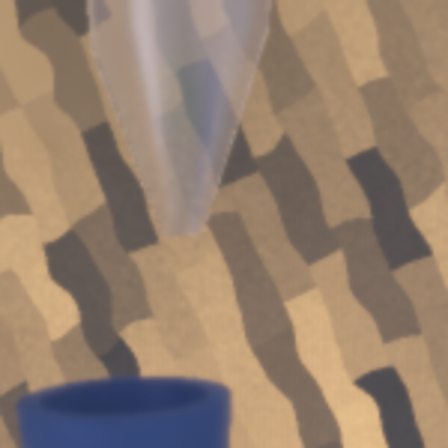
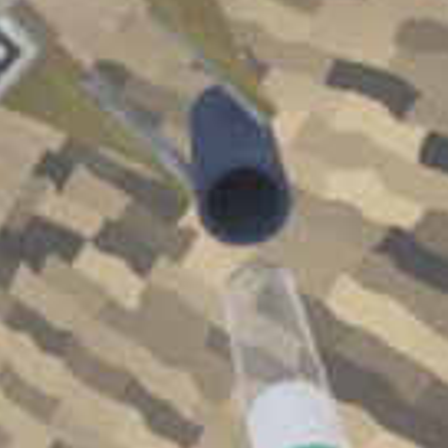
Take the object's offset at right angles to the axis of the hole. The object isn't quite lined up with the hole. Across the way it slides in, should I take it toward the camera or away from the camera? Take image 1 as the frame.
toward

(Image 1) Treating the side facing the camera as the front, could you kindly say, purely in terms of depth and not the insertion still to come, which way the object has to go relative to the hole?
Toward the front

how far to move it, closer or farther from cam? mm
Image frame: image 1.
closer, 5.8 mm

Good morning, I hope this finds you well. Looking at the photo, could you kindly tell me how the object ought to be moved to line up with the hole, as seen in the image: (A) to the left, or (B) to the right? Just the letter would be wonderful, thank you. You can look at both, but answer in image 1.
A

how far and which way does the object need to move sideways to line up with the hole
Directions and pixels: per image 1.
4.4 mm left

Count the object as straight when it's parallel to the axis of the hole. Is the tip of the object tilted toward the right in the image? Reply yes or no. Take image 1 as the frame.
yes

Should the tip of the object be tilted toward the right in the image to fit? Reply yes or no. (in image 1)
no
